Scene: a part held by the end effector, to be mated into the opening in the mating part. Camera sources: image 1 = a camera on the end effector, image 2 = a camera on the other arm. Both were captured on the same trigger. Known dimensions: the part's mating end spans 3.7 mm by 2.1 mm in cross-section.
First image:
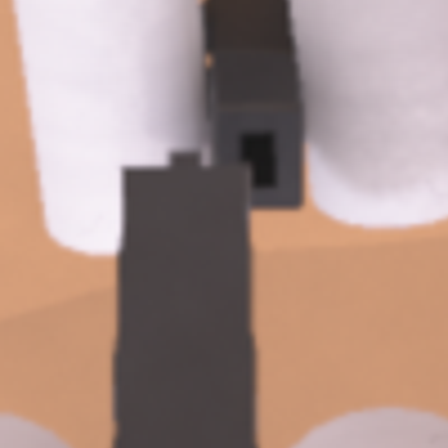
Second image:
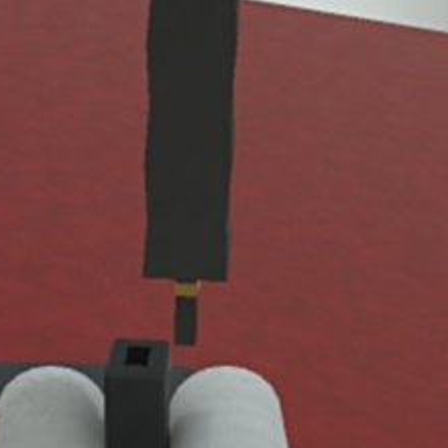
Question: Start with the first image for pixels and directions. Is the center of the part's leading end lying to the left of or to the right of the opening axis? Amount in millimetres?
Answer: Left, 4.7 mm
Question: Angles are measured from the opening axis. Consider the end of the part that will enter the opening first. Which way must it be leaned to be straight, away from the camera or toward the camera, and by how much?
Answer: Away from the camera, 5°
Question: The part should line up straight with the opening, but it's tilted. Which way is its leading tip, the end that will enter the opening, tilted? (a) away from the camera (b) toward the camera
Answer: b
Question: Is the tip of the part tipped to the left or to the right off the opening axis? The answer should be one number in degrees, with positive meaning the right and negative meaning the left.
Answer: 1
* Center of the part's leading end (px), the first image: x=185, y=173
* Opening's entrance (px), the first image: x=258, y=160
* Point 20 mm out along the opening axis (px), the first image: x=269, y=301
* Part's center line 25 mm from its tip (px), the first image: x=185, y=391
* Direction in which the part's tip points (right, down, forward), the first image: [0.03, -0.42, 0.91]
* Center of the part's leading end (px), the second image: x=185, y=338
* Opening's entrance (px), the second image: x=137, y=355
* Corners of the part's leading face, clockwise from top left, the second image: x=176, y=330, x=197, y=331, x=195, y=346, x=173, y=345
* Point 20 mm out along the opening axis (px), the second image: x=137, y=164
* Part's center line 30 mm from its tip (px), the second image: x=194, y=32
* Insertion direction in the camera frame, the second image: [0.00, 0.93, 0.37]
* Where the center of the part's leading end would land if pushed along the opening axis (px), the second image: x=185, y=358
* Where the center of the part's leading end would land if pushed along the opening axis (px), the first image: x=185, y=159
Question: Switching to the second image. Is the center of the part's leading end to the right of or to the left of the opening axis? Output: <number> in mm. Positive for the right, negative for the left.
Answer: 4.7
